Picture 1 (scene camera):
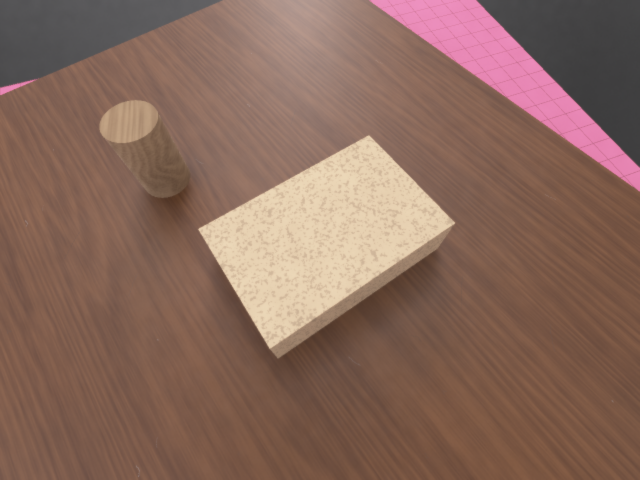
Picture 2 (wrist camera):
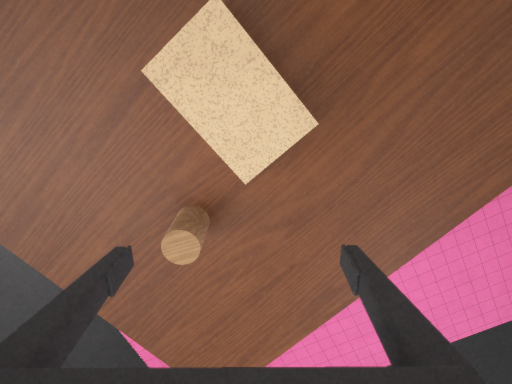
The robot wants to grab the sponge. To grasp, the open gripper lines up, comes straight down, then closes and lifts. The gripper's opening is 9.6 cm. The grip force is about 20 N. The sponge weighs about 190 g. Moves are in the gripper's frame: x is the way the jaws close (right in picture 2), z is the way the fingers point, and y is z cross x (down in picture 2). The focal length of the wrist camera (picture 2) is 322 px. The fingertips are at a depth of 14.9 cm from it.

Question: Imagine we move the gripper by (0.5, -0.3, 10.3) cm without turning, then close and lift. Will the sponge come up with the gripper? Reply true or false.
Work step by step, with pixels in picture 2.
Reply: Open fingertips: (187, 182) and (313, 181)
Their height above the table: 3.4 cm
Way in: clear.
Between the pads: nothing. They close 0.3 cm short of it.
Answer: false

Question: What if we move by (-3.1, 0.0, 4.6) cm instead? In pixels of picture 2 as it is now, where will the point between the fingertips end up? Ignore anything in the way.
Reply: (190, 215)

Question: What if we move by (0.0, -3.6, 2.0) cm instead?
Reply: (236, 168)
